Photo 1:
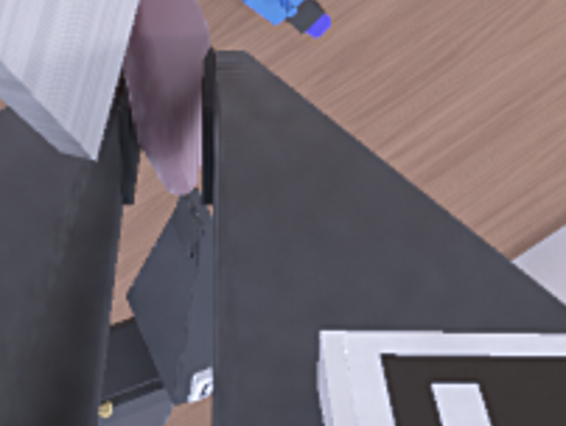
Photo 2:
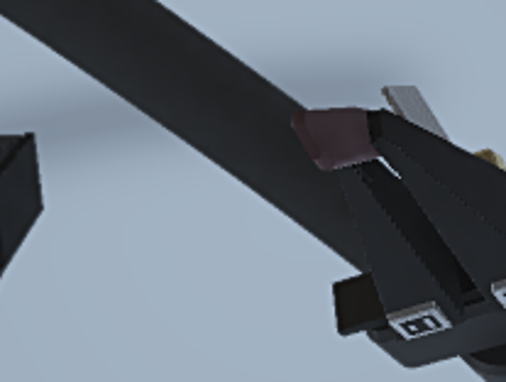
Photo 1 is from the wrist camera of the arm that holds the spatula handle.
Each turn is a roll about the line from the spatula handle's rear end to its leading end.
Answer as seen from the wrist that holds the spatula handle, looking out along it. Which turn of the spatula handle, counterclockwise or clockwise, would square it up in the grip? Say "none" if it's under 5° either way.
Counterclockwise
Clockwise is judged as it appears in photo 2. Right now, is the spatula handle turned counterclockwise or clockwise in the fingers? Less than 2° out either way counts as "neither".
Counterclockwise
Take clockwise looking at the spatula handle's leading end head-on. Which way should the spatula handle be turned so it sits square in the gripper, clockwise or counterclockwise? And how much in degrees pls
14° clockwise
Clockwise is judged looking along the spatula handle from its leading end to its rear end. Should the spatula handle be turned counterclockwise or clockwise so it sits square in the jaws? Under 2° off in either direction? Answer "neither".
Clockwise
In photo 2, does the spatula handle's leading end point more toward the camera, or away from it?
Toward
